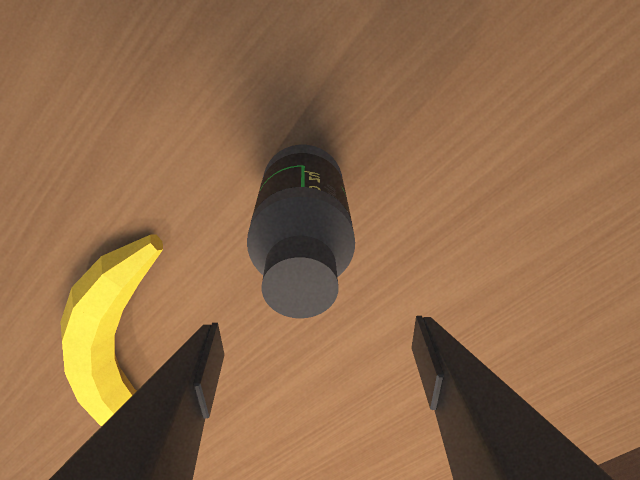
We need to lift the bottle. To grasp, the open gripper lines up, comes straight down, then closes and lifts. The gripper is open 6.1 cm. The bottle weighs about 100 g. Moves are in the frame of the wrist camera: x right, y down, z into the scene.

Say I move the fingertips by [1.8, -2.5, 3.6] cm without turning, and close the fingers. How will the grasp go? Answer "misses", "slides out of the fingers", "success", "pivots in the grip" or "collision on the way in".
collision on the way in
